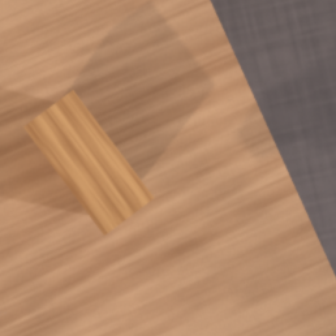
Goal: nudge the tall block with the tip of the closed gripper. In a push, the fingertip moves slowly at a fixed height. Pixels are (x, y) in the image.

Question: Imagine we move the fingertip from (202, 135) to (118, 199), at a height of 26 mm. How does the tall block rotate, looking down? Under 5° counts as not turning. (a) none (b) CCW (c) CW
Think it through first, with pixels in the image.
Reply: In the image, it goes mostly left.
The center of mass is at (87, 162).
The push's line passes below the center of mass.
Pushing left, below the center of mass, turns it clockwise.
Answer: c
